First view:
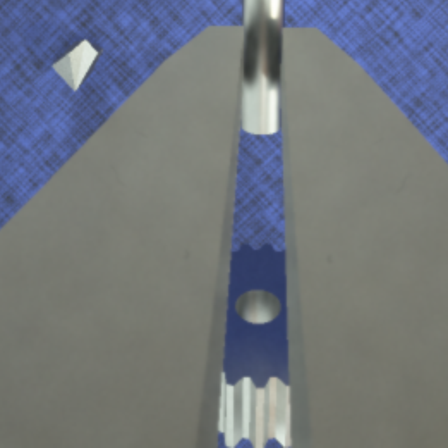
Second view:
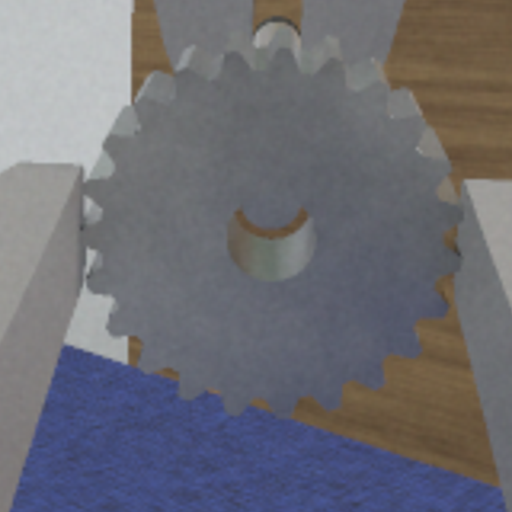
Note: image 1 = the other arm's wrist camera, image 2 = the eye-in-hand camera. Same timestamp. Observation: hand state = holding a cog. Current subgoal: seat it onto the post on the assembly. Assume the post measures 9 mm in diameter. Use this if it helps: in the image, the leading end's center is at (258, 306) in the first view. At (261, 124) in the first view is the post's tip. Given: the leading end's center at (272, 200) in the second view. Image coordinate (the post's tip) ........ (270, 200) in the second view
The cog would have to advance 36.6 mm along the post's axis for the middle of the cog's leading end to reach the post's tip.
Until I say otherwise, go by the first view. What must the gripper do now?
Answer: Move the cog 11.0 mm to the far side. Then slide it straight on.
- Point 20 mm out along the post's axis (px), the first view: (259, 206)
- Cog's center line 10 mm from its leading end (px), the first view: (257, 345)
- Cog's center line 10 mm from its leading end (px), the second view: (271, 226)
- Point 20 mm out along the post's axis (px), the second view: (268, 243)
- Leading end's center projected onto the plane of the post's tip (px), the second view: (274, 128)
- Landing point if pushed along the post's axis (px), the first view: (261, 150)
